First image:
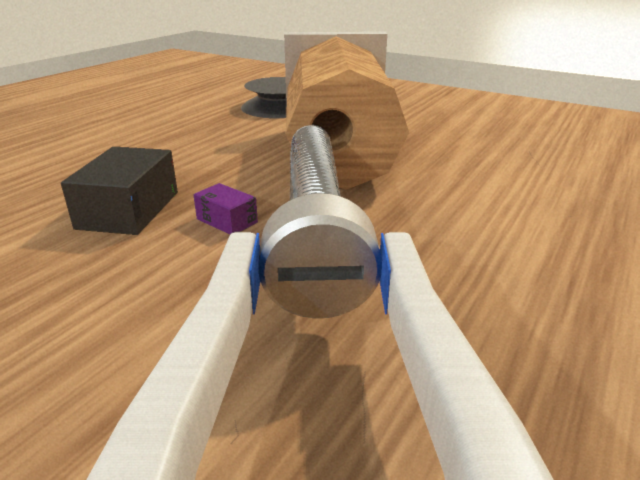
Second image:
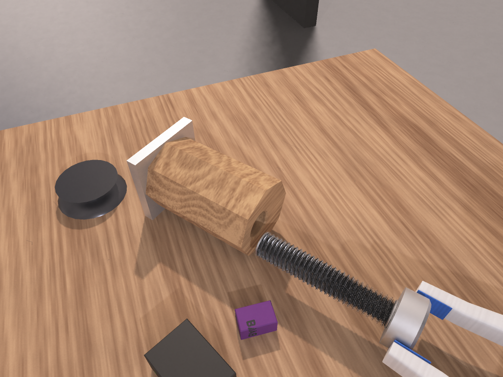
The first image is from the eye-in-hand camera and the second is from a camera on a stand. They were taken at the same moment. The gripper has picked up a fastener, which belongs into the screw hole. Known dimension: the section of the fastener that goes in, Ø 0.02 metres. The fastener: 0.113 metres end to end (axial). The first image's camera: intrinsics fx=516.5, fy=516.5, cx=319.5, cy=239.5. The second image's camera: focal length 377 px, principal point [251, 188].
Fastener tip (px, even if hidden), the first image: [310, 143]
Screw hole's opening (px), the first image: [332, 131]
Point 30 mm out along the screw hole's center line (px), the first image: [336, 153]
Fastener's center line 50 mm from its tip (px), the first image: [314, 186]
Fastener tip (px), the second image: [261, 243]
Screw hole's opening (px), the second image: [259, 225]
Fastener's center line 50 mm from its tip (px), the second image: [324, 277]
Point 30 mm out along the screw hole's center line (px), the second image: [294, 243]
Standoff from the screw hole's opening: 9.3 mm
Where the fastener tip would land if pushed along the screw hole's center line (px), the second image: [251, 237]
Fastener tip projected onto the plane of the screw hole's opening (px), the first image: [310, 137]
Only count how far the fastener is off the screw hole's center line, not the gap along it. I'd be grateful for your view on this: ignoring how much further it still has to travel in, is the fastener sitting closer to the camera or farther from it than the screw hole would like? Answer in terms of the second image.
closer
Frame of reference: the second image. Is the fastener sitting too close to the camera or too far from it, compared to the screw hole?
Too close
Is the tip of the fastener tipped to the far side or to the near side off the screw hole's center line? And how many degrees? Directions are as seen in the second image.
0 degrees
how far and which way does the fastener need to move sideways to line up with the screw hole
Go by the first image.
11.2 mm right
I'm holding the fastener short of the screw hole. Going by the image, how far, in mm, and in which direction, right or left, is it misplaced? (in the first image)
11.2 mm, left
